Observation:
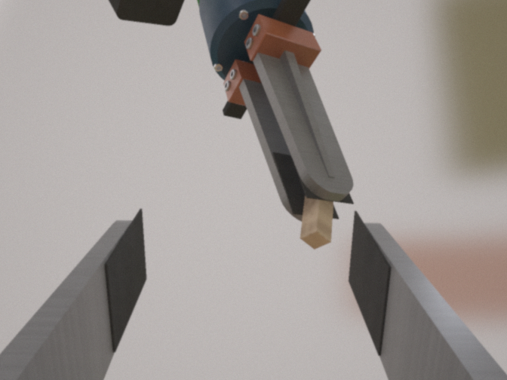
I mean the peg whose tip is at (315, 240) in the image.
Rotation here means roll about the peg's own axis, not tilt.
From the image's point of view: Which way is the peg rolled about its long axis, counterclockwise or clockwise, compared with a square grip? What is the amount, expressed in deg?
Clockwise, 18 deg
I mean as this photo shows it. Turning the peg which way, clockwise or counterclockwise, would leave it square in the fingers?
Counterclockwise
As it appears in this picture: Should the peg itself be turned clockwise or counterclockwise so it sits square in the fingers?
Counterclockwise
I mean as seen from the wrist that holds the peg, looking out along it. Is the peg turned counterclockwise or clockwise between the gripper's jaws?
Counterclockwise
